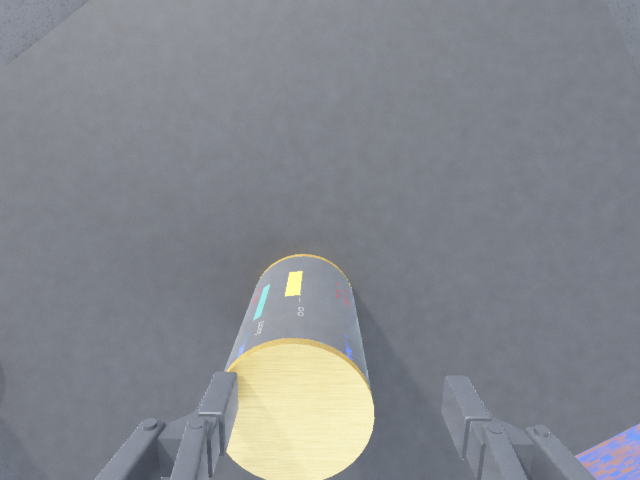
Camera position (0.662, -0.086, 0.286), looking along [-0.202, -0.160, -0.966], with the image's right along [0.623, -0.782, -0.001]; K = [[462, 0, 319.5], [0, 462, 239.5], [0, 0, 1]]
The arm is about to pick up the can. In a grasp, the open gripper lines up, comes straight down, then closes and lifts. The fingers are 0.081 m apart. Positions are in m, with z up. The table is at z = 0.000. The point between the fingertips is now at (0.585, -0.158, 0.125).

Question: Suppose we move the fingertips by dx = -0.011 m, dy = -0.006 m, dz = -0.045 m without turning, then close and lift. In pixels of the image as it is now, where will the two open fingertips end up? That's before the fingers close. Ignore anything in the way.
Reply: (250, 361) and (413, 363)

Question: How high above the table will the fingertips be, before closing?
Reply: 0.080 m

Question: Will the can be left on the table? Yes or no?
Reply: Yes
